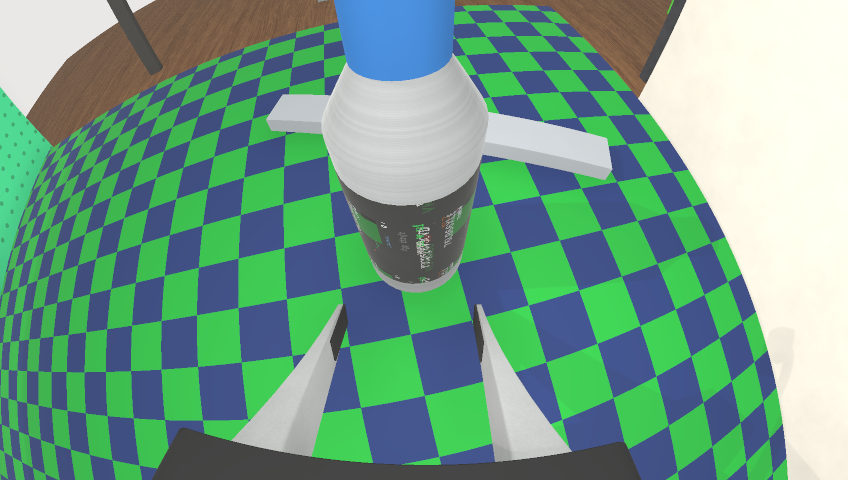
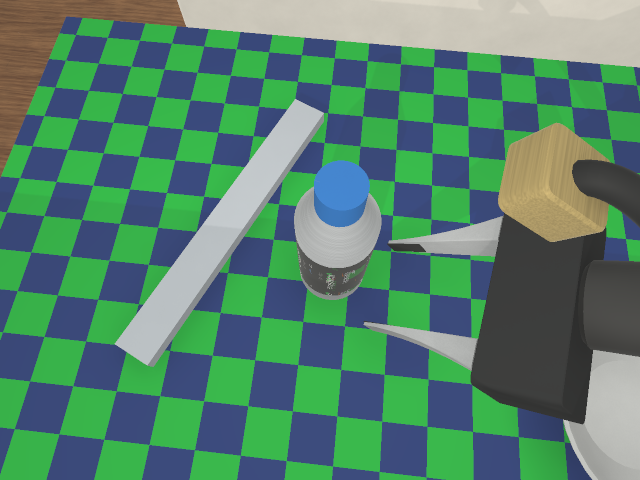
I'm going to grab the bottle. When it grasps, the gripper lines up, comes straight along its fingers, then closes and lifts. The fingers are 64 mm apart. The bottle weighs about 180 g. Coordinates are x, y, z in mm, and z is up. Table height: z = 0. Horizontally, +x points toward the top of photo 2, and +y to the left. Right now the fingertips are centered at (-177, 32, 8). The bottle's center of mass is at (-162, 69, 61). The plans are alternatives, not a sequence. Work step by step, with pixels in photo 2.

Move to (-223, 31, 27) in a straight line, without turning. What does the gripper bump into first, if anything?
Path of the gripper's tip: (379, 284) to (387, 341)
Height above the table: 8 mm to 27 mm
Nothing is in the way.
Answer: Nothing

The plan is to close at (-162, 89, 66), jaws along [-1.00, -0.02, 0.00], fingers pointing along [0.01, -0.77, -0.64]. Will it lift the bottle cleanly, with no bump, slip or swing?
Open fingertips: (305, 196) and (305, 286)
Their height above the table: 66 mm
Way in: clear.
The fingers overlap it by 13 mm from their tips.
They meet a corner or a slope.
That's too steep for friction to hold.
Answer: No.
